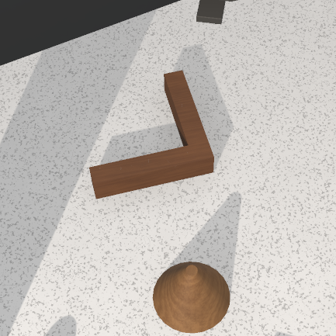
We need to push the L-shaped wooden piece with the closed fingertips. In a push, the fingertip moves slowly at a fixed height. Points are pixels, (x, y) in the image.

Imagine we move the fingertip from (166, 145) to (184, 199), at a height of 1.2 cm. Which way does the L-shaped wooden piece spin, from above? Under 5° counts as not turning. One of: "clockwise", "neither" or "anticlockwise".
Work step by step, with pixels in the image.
In the image, it goes mostly down.
The center of mass is at (167, 144).
The push's line passes through the center of mass.
Pushing down, through the center of mass, slides it with almost no turn.
Answer: neither
